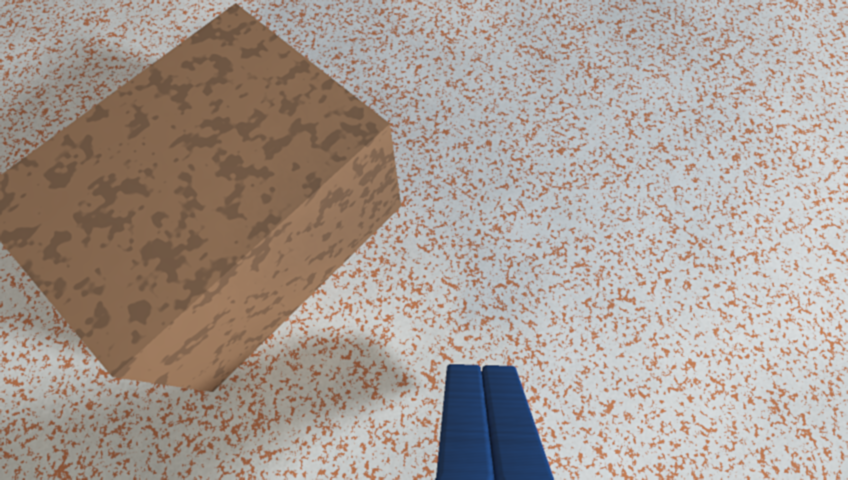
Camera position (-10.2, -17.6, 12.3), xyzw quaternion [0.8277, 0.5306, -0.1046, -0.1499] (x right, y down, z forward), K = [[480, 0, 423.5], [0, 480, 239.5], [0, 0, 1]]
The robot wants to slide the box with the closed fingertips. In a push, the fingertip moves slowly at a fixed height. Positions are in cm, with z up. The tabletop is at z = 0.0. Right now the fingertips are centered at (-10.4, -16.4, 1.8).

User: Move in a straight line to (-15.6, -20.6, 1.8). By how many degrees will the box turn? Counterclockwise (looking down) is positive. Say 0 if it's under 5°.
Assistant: -23
